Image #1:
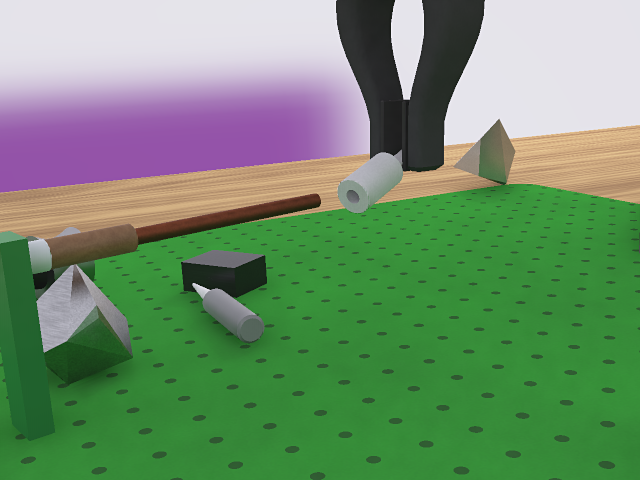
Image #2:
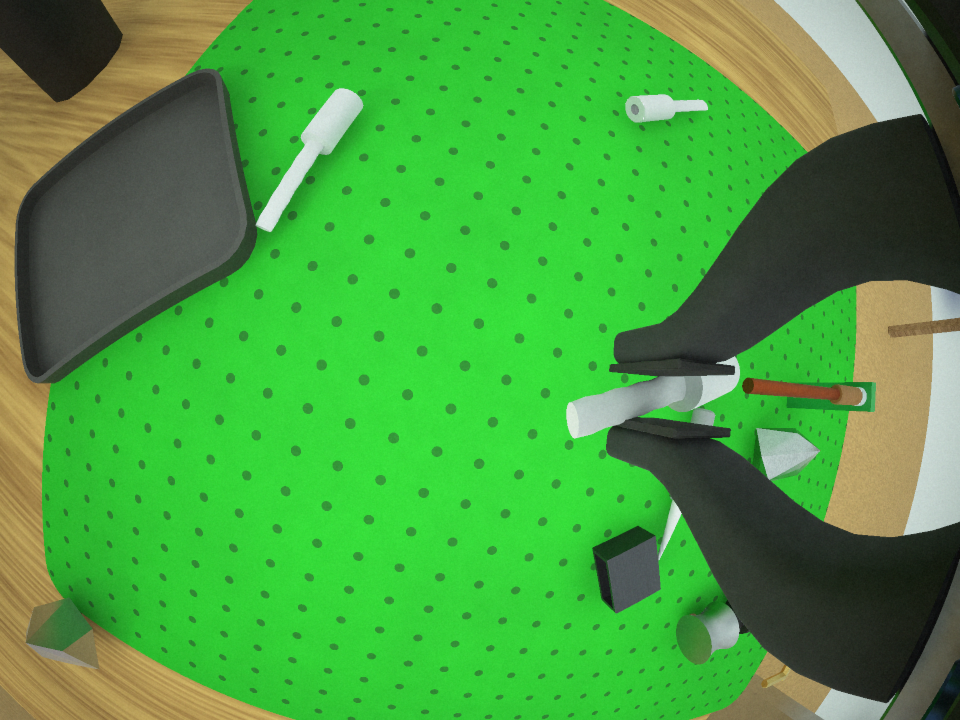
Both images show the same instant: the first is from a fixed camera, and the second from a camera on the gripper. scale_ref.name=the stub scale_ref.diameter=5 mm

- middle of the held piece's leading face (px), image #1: (352, 196)
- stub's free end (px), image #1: (316, 200)
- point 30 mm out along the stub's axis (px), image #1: (379, 187)
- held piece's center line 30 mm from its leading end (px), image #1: (395, 162)
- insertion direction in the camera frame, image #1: [-0.78, 0.19, -0.60]
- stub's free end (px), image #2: (747, 385)
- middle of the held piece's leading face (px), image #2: (720, 370)
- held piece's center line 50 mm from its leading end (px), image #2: (611, 408)
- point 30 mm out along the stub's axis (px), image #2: (681, 379)
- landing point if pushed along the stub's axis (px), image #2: (747, 374)
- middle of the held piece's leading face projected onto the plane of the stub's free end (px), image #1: (322, 202)
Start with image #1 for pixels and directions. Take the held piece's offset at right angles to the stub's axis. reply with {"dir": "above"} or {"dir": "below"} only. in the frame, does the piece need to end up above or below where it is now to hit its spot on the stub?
{"dir": "above"}
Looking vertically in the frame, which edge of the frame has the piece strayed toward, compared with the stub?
The bottom edge
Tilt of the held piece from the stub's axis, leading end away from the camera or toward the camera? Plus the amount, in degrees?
toward, 10°
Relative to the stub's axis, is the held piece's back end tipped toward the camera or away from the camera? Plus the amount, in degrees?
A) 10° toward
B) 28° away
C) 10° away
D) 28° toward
C
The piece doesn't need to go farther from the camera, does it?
Yes, it does.
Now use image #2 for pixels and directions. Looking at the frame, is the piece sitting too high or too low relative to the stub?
Too high
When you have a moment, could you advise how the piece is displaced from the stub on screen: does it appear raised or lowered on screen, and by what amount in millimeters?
Raised, 4 mm
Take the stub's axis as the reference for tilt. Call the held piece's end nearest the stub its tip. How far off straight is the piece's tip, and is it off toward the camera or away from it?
17°, away from the camera
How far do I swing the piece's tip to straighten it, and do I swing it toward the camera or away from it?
17°, toward the camera
